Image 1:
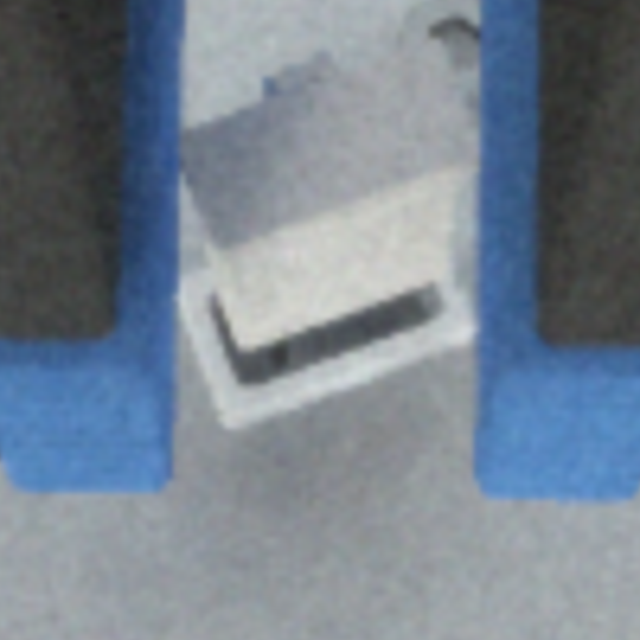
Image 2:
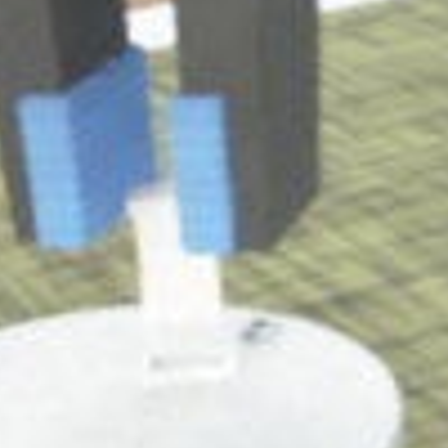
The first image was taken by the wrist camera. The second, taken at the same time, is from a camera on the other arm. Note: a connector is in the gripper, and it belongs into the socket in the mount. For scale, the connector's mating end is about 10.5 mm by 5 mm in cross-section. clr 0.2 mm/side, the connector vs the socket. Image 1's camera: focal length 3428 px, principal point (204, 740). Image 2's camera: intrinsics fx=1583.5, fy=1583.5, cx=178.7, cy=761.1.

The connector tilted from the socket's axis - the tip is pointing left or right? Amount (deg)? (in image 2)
0 degrees
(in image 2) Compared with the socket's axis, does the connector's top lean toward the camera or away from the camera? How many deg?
0 degrees
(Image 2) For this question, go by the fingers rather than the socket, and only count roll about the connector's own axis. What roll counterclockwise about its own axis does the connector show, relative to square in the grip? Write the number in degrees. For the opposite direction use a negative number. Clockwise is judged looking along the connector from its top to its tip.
22
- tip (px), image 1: (326, 268)
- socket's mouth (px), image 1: (325, 304)
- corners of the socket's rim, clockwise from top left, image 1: (202, 293), (409, 217), (448, 315), (240, 392)
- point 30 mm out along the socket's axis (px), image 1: (329, 94)
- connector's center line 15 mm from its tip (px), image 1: (328, 165)
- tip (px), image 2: (184, 318)
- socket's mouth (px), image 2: (188, 361)
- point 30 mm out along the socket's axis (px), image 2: (167, 144)
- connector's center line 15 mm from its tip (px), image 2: (173, 210)
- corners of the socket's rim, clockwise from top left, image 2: (150, 357), (226, 350), (227, 365), (150, 372)
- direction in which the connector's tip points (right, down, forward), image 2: [0.10, 0.79, 0.61]
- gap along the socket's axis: 6.4 mm
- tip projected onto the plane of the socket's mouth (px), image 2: (188, 361)
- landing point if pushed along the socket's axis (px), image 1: (325, 306)
